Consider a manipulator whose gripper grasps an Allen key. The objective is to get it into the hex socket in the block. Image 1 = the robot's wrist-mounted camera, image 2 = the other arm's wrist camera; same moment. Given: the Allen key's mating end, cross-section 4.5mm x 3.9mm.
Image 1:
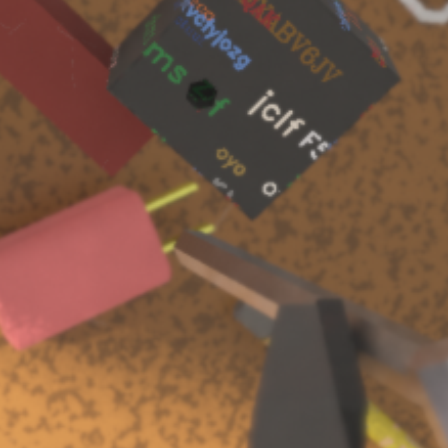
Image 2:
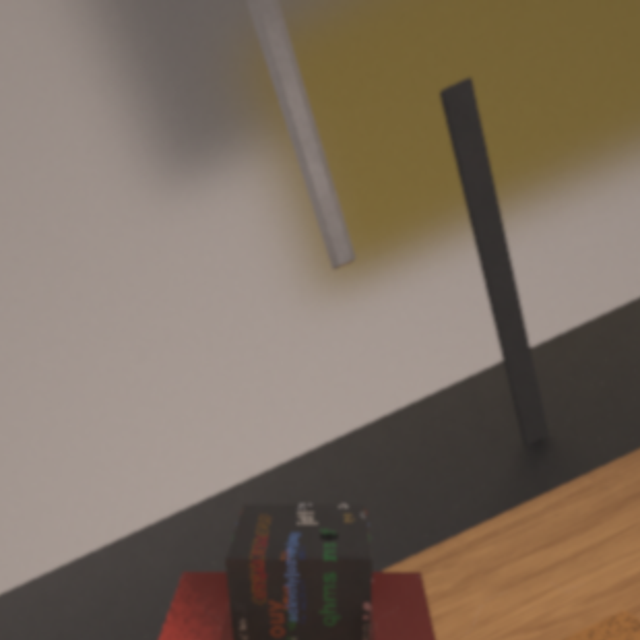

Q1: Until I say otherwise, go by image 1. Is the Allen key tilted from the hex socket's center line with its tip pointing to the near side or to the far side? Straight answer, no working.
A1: Far side
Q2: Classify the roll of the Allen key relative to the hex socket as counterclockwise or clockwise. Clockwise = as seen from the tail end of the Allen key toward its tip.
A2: Clockwise
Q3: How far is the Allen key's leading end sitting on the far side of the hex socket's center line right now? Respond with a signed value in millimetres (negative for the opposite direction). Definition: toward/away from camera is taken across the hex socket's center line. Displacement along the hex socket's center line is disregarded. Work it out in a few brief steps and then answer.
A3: Image 1: tip at (191, 247), hex socket at (201, 95)
Image 2: tip at (344, 264), hex socket at (329, 536)
Let g be the gap along the axis, d the offset away from image 1's camera, and s the offset to the right in image 1
s ≈ -1.7 mm
In image 1 it looks 17.1 mm out along the axis: 0.29 g + 0.96 d + 0.01 s = 17.1
In image 2 it looks 47.6 mm out along the axis: 0.91 g + 0.29 d + 0.3 s = 47.6
Solving: g = 52.2 mm, d = 2.1 mm
=> 2.1
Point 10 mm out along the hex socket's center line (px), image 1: (202, 115)
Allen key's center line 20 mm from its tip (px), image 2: (302, 130)
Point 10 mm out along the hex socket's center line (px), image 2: (328, 493)
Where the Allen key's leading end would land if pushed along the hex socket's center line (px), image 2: (341, 535)
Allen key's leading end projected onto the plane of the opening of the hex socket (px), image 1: (190, 110)
